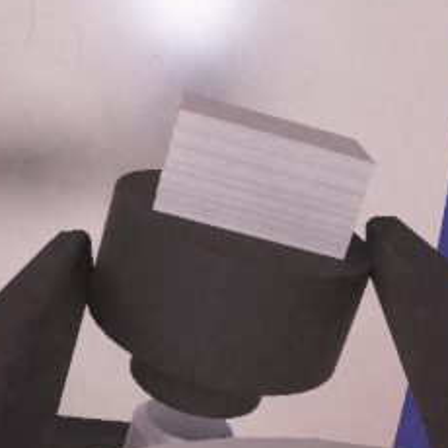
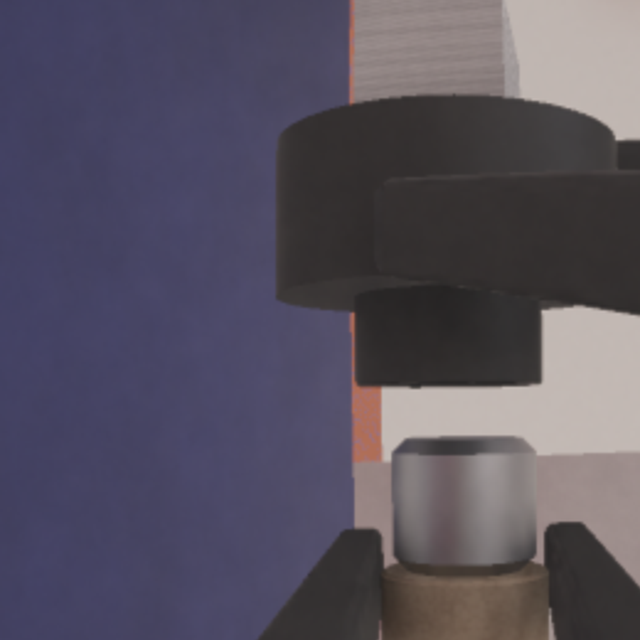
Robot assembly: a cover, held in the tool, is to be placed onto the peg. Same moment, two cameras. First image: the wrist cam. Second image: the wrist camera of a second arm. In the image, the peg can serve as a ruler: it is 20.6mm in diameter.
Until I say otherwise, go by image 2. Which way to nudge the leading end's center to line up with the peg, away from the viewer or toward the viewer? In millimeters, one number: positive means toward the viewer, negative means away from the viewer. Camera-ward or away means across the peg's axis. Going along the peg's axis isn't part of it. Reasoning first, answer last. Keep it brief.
Image 2: leading end at (449, 385), peg at (463, 437)
Image 1: leading end at (195, 381), peg at (186, 417)
Let g be the gap along the axis, d the offset away from image 2's camera, and s the offset to the right in image 2
s ≈ -2.0 mm
In image 2 it looks 7.4 mm out along the axis: 1.0 g + 0.03 d = 7.4
In image 1 it looks -0.4 mm across the axis (right is positive): 0.97 d + 0.26 s = -0.4
Solving: g = 7.4 mm, d = 0.1 mm
Answer: 0.1
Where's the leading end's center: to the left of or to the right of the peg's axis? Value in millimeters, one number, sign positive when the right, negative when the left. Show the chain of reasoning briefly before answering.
Leading end at (449, 385), peg at (463, 437)
Gap along the axis ≈ 7.4 mm
Pushed straight on, it lands at (449, 437)
Its miss has a component of 13.9 px to the left
Scale that way ≈ 7.04 px/mm
Offset = 13.9 / 7.04 = 2.0 mm
Answer: -2.0
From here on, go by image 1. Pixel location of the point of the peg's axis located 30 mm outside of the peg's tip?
(227, 282)
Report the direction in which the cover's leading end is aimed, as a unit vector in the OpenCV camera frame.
[-0.27, 0.94, 0.22]
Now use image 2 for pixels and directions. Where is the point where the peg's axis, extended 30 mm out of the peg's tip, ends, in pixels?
(460, 228)
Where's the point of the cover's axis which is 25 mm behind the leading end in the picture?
(447, 212)
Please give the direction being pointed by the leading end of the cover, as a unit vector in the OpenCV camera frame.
[0.01, 1.00, 0.05]
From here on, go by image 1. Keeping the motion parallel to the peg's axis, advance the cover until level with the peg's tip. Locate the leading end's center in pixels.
(185, 412)
